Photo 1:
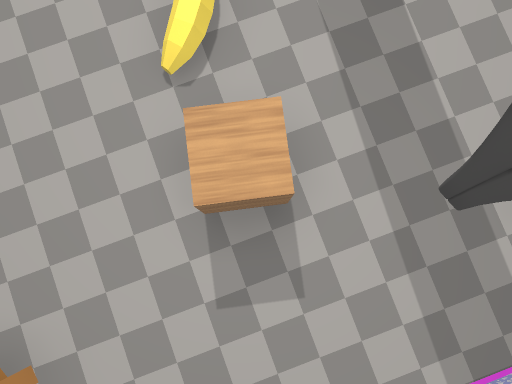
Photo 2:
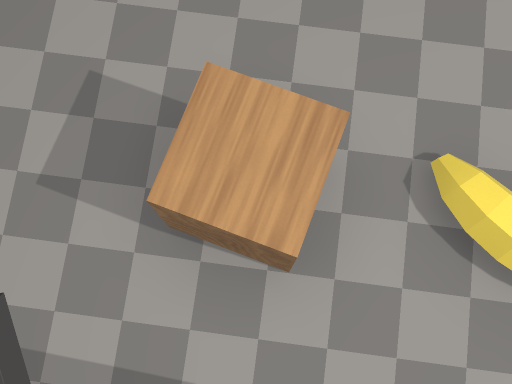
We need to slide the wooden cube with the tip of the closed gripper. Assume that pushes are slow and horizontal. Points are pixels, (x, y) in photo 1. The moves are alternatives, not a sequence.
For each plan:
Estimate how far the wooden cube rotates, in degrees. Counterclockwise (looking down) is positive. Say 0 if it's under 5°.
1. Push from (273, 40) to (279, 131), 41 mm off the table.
-20
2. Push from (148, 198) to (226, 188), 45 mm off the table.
31
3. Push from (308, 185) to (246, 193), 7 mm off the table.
-19
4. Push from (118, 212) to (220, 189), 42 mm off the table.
27
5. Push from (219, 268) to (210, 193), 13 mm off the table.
-24
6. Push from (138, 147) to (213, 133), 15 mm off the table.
-48
